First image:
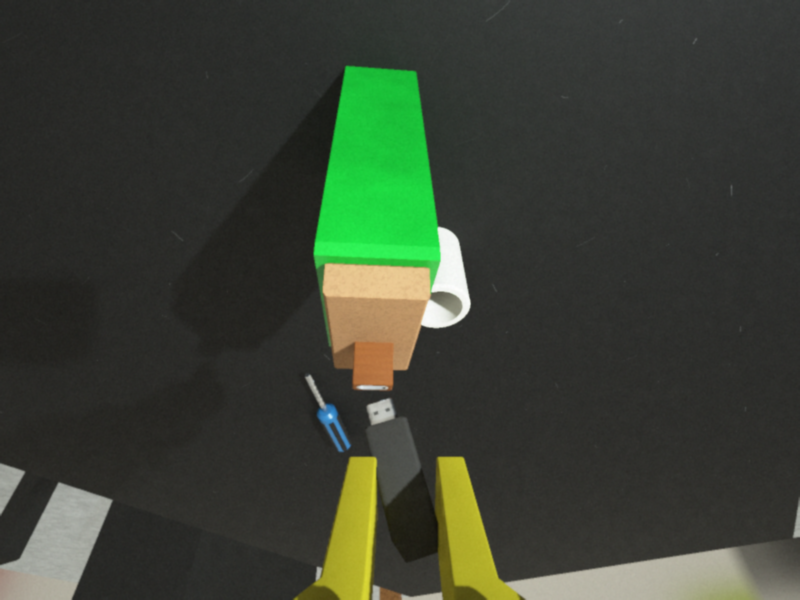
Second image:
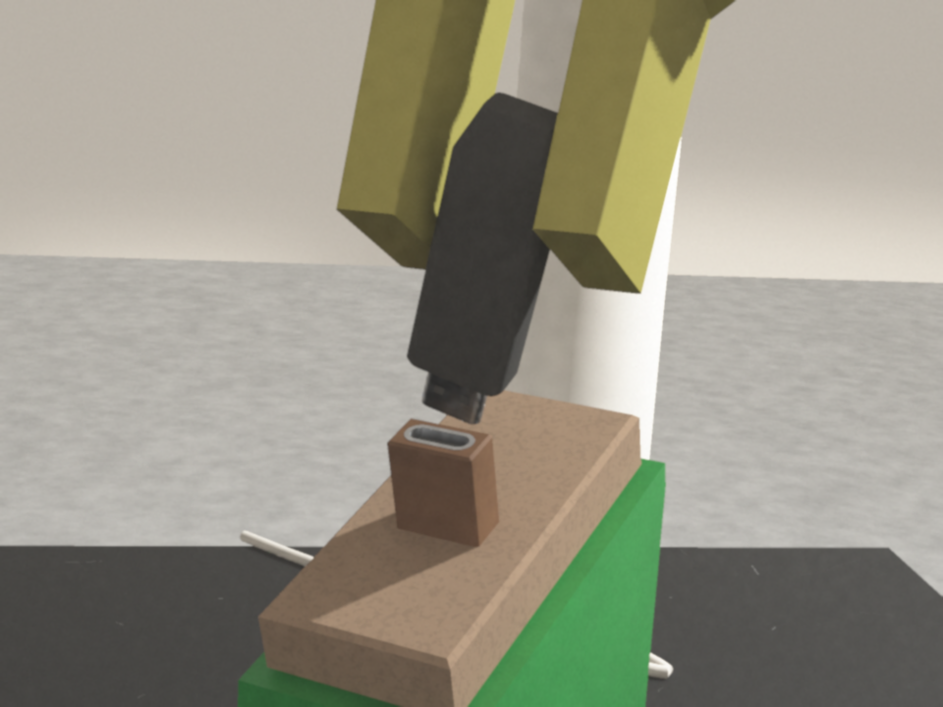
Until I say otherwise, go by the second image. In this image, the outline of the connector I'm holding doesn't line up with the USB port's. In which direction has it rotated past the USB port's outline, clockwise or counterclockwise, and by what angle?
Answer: Counterclockwise, 5°.
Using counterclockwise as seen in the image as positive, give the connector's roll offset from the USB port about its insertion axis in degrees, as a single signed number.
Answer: 5
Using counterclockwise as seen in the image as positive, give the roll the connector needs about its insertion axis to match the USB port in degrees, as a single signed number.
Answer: -5
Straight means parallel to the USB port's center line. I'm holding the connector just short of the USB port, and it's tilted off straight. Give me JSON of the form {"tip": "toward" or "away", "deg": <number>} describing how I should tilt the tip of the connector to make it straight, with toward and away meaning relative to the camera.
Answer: {"tip": "toward", "deg": 5}
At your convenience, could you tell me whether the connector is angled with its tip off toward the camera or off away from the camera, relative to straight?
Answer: Away
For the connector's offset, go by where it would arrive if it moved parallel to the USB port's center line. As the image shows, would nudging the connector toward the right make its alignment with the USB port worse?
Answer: Yes
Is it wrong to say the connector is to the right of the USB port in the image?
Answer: No
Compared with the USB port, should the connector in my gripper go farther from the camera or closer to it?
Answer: It should go farther from the camera.
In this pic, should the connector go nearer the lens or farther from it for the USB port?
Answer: Farther
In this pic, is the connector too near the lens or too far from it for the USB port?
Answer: Too near
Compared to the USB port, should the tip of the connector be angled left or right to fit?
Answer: Right.
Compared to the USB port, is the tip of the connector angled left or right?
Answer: Left.
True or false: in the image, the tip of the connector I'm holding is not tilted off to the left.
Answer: False
